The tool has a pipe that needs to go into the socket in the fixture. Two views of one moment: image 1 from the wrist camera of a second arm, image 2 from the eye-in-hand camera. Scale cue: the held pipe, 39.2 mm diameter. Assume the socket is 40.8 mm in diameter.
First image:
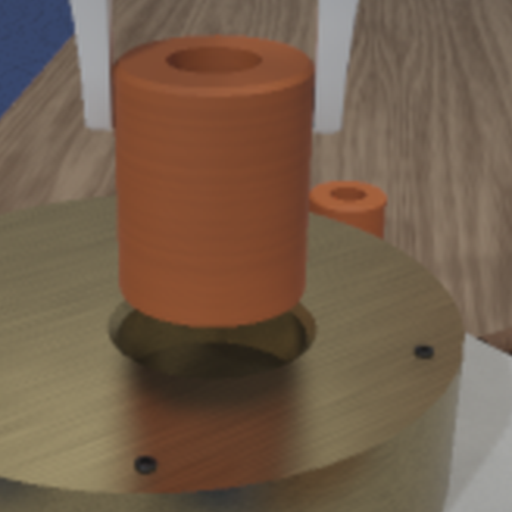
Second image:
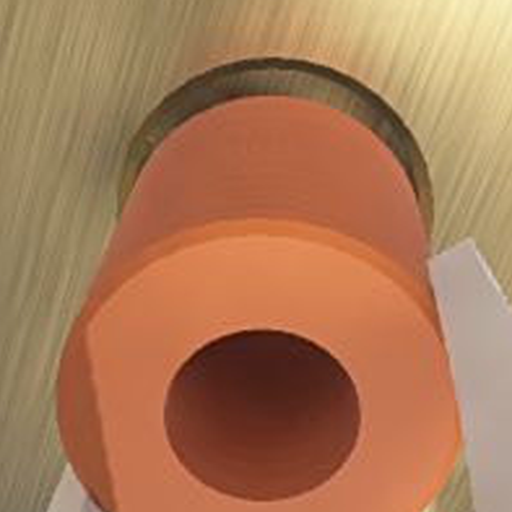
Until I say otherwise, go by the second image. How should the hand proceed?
It's lined up and straight, so slide it straight in.
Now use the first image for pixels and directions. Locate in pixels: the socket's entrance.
(211,324)
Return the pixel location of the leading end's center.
(212,282)
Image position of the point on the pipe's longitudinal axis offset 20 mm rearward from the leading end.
(212,194)
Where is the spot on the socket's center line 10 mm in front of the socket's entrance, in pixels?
(212,283)
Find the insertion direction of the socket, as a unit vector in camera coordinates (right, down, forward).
[0.01, 0.90, 0.43]
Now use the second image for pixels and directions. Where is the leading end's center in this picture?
(274,241)
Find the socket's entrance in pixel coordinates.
(276,216)
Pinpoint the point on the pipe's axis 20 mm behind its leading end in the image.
(270,300)
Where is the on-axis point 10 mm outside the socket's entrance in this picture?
(274,241)
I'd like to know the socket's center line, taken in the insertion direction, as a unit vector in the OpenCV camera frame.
[-0.05, -0.41, 0.91]
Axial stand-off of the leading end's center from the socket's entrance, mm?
10 mm
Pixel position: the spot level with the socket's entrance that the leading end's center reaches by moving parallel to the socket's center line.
(276,216)
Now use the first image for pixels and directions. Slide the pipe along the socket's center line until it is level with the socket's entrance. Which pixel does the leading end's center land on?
(211,324)
